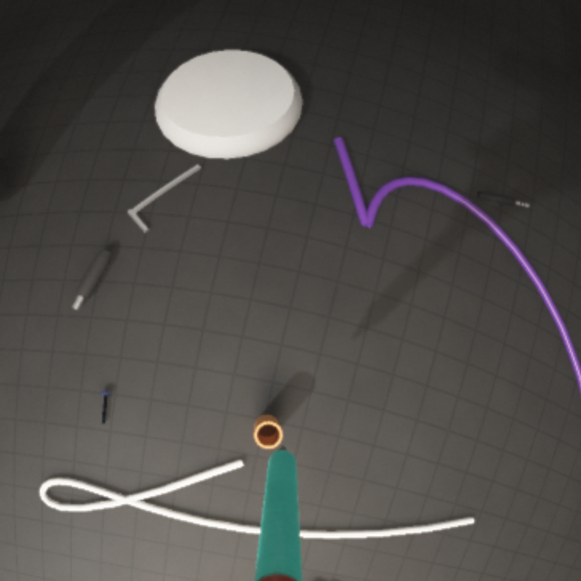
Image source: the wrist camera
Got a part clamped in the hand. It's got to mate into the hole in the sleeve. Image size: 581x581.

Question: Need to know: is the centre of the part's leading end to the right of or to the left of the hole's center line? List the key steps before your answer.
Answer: Leading end at [282, 446], hole at [268, 435]
Gap along the axis ≈ 37.1 mm
Pushed straight in, it lands at [278, 435]
Its miss has a component of 10.5 px to the right
Scale that way ≈ 1.64 px/mm
Offset = 10.5 / 1.64 = 6.4 mm
Final answer: right
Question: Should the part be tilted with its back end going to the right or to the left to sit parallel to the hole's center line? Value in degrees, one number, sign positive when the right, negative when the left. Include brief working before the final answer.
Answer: Leading end at [282, 446]
50 mm back along its center line: [281, 481]
If it were straight, that would be at [290, 469]
The difference has a component of 8.5 px to the left
At about 2.39 px/mm, that's 8.5 / 2.39 = 3.6 mm
Its back end leans asin(3.6 / 50) = 4° that way, so its leading end points to the right
Final answer: 4
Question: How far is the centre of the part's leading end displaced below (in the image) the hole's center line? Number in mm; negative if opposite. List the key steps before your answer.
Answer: Leading end at [282, 446], hole at [268, 435]
Gap along the axis ≈ 37.1 mm
Pushed straight in, it lands at [278, 435]
Its miss has a component of 0.1 px toward the top of the picture
Scale that way ≈ 1.59 px/mm
Offset = 0.1 / 1.59 = 0.1 mm
Final answer: -0.1
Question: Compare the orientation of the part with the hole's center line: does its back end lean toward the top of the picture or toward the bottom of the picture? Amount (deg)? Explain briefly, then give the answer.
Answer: Leading end at [282, 446]
50 mm back along its center line: [281, 481]
If it were straight, that would be at [290, 469]
The difference has a component of 11.6 px toward the bottom of the picture
At about 2.3 px/mm, that's 11.6 / 2.3 = 5.0 mm
Its back end leans asin(5.0 / 50) = 6° that way, so its leading end points toward the top of the picture
Final answer: down, 6°
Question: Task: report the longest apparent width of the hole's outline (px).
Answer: 23 px
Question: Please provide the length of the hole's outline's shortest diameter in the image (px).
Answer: 22 px
